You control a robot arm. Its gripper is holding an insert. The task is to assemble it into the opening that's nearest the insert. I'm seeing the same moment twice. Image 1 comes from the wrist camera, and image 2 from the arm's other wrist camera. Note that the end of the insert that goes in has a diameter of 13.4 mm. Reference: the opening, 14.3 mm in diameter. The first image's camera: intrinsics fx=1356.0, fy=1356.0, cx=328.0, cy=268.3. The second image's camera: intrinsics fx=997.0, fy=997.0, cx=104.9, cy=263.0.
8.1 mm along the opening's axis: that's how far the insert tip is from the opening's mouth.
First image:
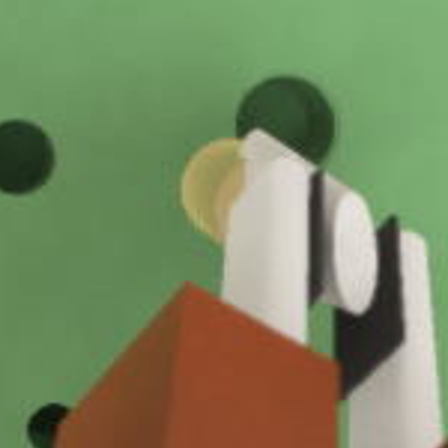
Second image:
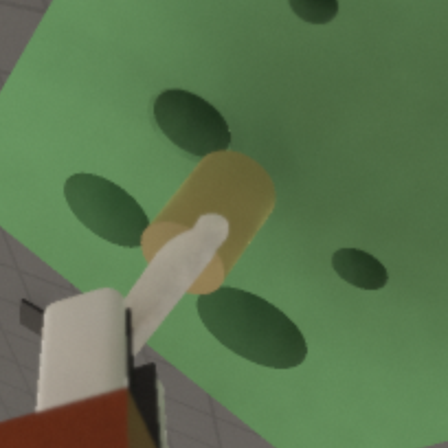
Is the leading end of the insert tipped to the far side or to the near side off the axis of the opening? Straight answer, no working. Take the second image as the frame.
Far side
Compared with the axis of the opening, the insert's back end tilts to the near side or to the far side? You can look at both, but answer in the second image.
Near side
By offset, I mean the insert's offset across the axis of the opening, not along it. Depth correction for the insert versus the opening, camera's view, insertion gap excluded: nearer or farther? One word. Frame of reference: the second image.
farther
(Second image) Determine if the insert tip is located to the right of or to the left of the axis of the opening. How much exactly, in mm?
Right, 11 mm
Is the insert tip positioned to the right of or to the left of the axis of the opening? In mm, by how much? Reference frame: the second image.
Right, 11 mm
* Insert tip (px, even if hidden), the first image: (229, 188)
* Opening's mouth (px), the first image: (287, 127)
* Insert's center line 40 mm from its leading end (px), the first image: (329, 239)
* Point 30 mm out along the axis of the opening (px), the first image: (347, 122)
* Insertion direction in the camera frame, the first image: [-0.27, -0.08, 0.96]
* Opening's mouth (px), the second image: (189, 127)
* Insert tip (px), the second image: (237, 184)
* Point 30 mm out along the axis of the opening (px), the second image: (92, 256)
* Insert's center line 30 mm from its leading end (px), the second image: (141, 312)
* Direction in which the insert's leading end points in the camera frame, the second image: [0.51, -0.63, 0.58]
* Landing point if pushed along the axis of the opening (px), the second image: (260, 150)
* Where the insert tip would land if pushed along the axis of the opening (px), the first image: (218, 187)
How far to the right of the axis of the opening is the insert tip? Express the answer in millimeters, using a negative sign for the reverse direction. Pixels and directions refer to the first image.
-10
